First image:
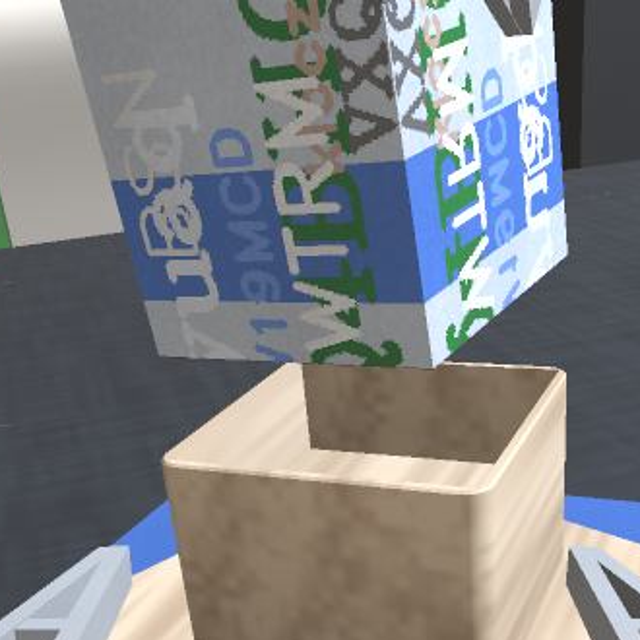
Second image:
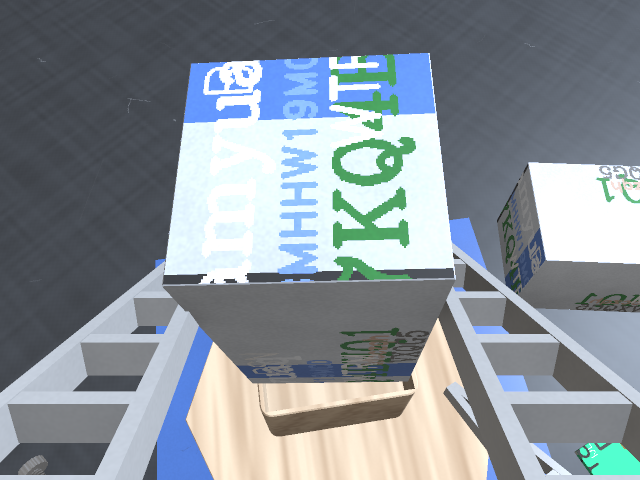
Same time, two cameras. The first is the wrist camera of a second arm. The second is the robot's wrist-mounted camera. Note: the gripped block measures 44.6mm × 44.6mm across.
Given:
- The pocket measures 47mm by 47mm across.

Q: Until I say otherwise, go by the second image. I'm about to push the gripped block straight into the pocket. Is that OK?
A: Not yet. Tilt the gripped block's top 3° to the right and 4° away from the viewer, pivoting on its tip. Twist it 9° anticlockwise, as seen from its top. Then slide it straight in.
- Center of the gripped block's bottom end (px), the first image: [368, 305]
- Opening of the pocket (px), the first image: [374, 411]
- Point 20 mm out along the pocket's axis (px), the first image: [364, 281]
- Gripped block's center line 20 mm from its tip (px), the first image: [344, 163]
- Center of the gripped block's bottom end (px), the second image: [329, 308]
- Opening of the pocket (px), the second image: [328, 329]
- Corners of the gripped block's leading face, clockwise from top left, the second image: [259, 243], [397, 240], [407, 381], [252, 383]
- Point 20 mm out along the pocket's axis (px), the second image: [329, 305]
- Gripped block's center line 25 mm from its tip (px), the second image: [324, 278]
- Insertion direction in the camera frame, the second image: [0.00, 0.49, 0.87]
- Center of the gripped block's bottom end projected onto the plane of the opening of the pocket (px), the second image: [328, 327]
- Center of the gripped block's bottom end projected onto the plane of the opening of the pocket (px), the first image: [376, 410]
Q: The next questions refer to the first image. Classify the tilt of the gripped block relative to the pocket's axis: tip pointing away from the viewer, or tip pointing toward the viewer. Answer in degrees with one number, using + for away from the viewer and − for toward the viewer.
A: +2
